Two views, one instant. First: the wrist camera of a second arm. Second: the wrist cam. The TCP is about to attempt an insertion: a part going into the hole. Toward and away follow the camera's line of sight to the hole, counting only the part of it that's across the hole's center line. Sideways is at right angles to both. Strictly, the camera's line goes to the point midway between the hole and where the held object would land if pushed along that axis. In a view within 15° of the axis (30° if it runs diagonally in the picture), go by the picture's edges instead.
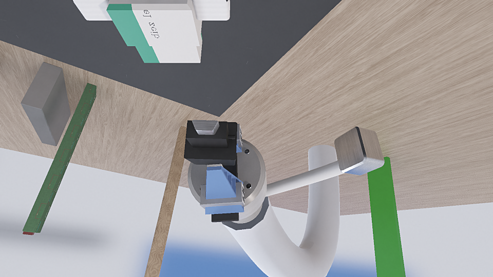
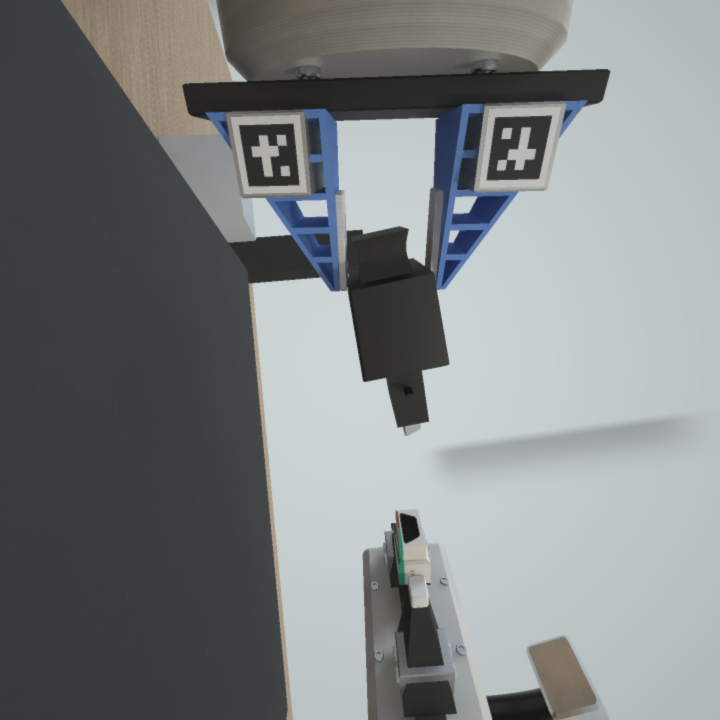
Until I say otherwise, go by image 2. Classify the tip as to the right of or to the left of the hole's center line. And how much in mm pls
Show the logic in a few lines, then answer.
Tip at (410, 423), hole at (409, 527)
Gap along the axis ≈ 58.6 mm
Pushed straight in, it lands at (413, 531)
Its miss has a component of 3.8 px to the right
Scale that way ≈ 2.23 px/mm
Offset = 3.8 / 2.23 = 1.7 mm
Final answer: right, 1.7 mm
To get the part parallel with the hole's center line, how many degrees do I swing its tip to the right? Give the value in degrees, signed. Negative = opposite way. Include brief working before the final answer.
Tip at (410, 423)
50 mm back along its center line: (388, 296)
If it were straight, that would be at (406, 294)
The difference has a component of 17.7 px to the left
At about 3.13 px/mm, that's 17.7 / 3.13 = 5.7 mm
Its tail end leans asin(5.7 / 50) = 7° that way, so its tip points to the right
Final answer: -7
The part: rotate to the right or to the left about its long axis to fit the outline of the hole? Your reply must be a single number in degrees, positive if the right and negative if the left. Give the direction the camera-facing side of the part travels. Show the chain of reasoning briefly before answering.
Across its tip, its midline runs from (402, 425) to (418, 421)
Matched to the hole, that would run from (402, 424) to (418, 422)
So it's rolled about 2° to the right
Final answer: -2
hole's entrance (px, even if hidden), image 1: (174, 50)
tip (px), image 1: (204, 125)
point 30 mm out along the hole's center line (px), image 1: (190, 95)
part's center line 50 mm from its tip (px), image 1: (214, 147)
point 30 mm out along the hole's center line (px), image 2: (407, 476)
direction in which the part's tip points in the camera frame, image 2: [0.20, 0.89, 0.40]
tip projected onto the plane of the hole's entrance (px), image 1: (180, 53)
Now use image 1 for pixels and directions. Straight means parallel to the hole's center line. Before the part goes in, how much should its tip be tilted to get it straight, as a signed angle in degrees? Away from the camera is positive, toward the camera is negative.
+6°
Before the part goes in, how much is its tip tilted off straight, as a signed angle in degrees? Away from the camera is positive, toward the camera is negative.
-6°
